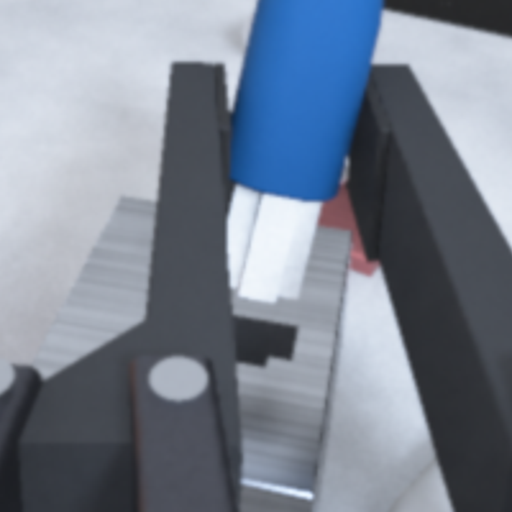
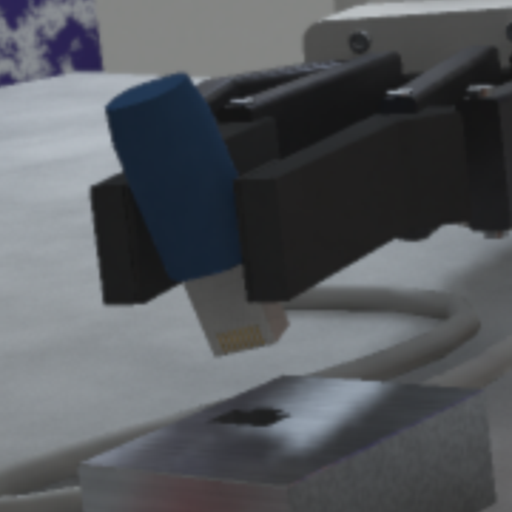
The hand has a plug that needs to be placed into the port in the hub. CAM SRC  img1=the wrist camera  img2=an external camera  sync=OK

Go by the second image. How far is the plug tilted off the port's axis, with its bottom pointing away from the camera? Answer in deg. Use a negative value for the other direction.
6
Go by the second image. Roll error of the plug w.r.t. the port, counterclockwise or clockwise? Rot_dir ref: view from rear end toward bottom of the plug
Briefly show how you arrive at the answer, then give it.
Across its bottom, its midline runs from (221, 349) to (283, 334)
Matched to the port, that would run from (225, 345) to (280, 339)
So it's rolled about 14° counterclockwise
Answer: Counterclockwise
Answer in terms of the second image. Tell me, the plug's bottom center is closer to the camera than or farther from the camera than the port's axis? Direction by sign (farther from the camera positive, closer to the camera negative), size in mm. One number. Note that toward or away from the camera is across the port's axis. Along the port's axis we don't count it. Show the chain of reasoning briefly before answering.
The second image: bottom at (252, 342), port at (249, 418)
The first image: bottom at (252, 281), port at (253, 335)
Let g be the gap along the axis, d the offset away from the second image's camera, and s the offset to the right in the second image
s ≈ 1.9 mm
In the second image it looks 12.1 mm out along the axis: 0.97 g + 0.25 d = 12.1
In the first image it looks 7.0 mm out along the axis: 0.75 g - 0.57 d - 0.34 s = 7.0
Solving: g = 11.9 mm, d = 2.2 mm
Answer: 2.2
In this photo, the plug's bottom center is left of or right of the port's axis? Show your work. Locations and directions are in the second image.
Bottom at (252, 342), port at (249, 418)
Gap along the axis ≈ 11.9 mm
Pushed straight in, it lands at (261, 413)
Its miss has a component of 11.8 px right
Scale that way ≈ 6.16 px/mm
Offset = 11.8 / 6.16 = 1.9 mm
Answer: Right
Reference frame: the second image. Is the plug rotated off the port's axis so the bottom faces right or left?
Right
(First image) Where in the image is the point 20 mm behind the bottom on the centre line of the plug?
(285, 145)
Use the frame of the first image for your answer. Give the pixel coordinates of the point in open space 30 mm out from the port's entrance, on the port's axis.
(262, 156)
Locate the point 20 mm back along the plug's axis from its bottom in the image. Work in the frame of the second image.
(206, 232)
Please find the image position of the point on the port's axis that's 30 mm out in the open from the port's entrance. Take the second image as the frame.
(228, 236)
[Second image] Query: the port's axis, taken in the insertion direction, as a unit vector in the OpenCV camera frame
[0.12, 0.99, 0.11]
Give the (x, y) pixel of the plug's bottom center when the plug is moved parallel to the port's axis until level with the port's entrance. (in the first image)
(249, 350)
